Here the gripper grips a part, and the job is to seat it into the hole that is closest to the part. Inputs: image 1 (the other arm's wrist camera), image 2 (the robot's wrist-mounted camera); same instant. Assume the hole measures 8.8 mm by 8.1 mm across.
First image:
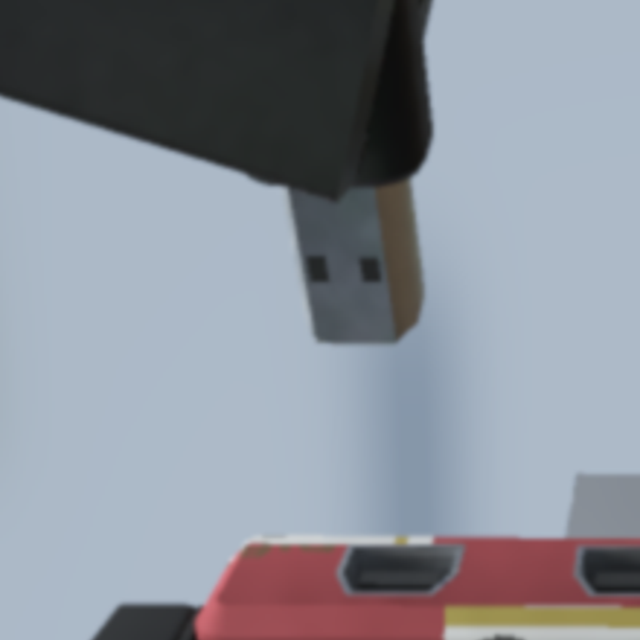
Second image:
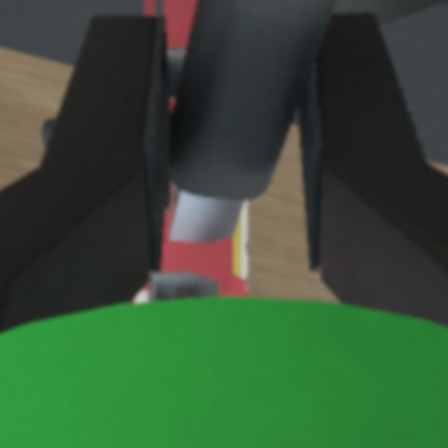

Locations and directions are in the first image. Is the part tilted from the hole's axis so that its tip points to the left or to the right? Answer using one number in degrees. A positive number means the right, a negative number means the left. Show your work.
Tip at x=364, y=320
10 mm back along its center line: x=342, y=183
If it were straight, that would be at x=347, y=174
The difference has a component of 5.8 px to the left
At about 15.09 px/mm, that's 5.8 / 15.09 = 0.4 mm
Its tail end leans asin(0.4 / 10) = 2° that way, so its tip points to the right
So: 2
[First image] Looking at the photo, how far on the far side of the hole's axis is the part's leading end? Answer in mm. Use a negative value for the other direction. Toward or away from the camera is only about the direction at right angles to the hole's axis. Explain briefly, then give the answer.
The first image: tip at x=364, y=320, hole at x=398, y=569
The second image: tip at x=201, y=213, hole at x=183, y=305
Let g be the gap along the axis, d the offset away from the first image's camera, and s the offset to the right in the first image
s ≈ -0.5 mm
In the first image it looks 17.9 mm out along the axis: 0.9 g + 0.44 d = 17.9
In the second image it looks 3.1 mm across the axis (right is positive): -1.0 d - 0.09 s = 3.1
Solving: g = 21.4 mm, d = -3.1 mm
So: -3.1
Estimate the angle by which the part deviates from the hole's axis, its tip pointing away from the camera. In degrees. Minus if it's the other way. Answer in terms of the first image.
11
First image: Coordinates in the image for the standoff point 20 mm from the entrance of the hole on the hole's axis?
x=371, y=326
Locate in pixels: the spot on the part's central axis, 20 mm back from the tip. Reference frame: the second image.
x=231, y=108
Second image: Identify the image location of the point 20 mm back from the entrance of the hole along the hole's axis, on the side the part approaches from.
x=175, y=221
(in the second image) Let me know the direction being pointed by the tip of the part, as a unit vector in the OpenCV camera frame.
[-0.18, 0.60, 0.78]
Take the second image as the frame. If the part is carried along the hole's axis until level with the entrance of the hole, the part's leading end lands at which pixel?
x=207, y=303
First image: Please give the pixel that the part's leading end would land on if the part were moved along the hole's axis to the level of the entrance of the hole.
x=394, y=586
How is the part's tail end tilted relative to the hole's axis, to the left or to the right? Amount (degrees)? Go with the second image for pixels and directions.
right, 11°
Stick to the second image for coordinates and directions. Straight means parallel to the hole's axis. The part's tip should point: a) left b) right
b
